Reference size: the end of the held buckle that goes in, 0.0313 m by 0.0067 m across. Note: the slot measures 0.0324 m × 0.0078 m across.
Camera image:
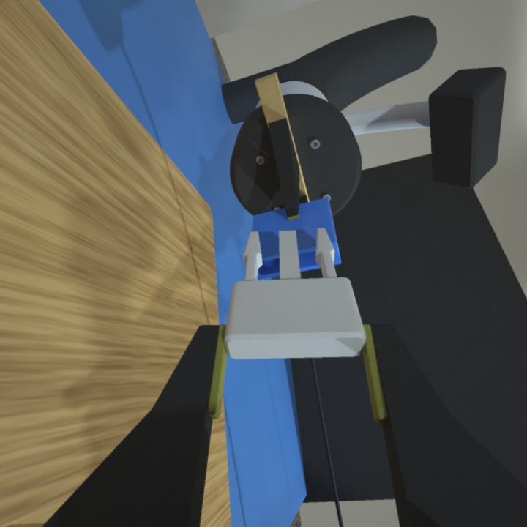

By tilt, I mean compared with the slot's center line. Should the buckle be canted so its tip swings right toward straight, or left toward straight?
Right
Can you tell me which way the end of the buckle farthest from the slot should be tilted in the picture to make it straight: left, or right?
Left
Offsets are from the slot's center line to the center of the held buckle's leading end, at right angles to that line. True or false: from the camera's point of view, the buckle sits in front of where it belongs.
True
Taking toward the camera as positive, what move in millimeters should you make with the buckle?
-14.6 mm
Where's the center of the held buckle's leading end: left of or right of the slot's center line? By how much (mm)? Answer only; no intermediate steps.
left, 2.4 mm
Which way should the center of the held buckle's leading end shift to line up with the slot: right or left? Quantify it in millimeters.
right, 2.4 mm
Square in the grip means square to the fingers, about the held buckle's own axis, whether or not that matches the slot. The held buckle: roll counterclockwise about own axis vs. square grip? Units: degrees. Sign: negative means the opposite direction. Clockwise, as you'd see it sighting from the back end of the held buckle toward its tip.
0
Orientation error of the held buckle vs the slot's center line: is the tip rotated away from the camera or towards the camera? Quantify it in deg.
away, 5°
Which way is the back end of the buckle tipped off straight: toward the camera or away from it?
The back end is tipped toward the camera.
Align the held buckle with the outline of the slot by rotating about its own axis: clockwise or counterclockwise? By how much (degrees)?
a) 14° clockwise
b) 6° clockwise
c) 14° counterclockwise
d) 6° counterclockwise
c
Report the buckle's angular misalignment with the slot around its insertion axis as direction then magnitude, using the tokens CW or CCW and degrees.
CW 14
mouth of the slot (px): (294, 262)
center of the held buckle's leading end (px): (287, 237)
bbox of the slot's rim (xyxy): [254, 247, 334, 275]
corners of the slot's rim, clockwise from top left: (254, 263), (331, 247), (334, 261), (260, 275)
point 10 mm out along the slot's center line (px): (294, 279)
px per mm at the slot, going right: 2.4
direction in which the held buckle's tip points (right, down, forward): [0.03, -0.62, 0.79]
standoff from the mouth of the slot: 1.6 mm
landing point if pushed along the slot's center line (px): (287, 234)
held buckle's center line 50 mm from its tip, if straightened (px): (289, 356)
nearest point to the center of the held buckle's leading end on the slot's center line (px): (294, 265)
